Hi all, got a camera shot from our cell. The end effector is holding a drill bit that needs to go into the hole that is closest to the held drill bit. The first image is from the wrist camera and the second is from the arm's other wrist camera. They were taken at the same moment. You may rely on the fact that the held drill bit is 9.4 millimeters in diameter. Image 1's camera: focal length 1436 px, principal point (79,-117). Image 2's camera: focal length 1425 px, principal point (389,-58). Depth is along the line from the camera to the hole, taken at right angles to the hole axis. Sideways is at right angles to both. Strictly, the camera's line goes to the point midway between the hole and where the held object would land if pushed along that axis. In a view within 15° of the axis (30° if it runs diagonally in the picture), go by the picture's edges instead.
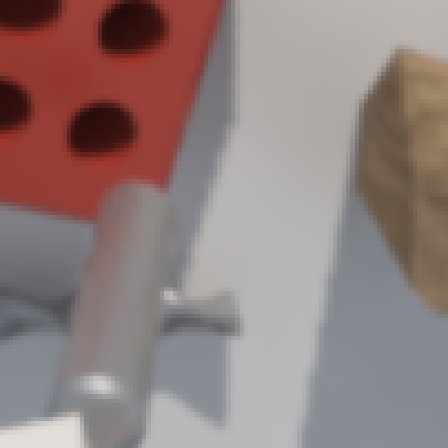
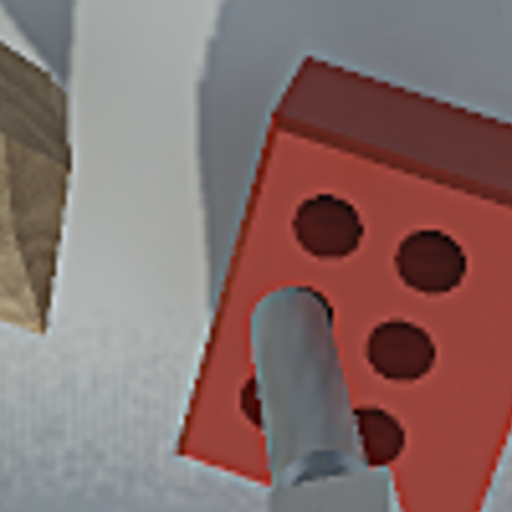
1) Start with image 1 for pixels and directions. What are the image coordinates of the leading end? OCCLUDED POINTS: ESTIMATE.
(138,214)
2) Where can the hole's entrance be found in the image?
(101,135)
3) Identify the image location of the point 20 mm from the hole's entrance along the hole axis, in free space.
(131,198)
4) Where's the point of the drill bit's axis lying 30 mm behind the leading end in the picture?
(106,374)
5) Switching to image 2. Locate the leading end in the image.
(288,321)
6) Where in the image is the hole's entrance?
(327,227)
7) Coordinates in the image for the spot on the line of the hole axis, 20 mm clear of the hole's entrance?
(296,304)
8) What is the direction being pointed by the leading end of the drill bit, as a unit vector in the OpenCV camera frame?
[-0.16, -0.19, 0.97]
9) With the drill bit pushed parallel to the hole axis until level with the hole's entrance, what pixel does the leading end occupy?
(327,226)
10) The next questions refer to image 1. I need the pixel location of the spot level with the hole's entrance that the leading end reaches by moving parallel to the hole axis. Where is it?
(101,136)
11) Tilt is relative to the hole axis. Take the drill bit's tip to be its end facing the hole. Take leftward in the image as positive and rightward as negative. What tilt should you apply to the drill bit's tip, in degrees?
18.5°
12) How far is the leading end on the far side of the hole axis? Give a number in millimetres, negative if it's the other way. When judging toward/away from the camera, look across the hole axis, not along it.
0.1
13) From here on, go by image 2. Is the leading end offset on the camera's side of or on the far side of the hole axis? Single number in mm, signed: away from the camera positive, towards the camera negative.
-0.1
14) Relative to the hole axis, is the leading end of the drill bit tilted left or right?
left
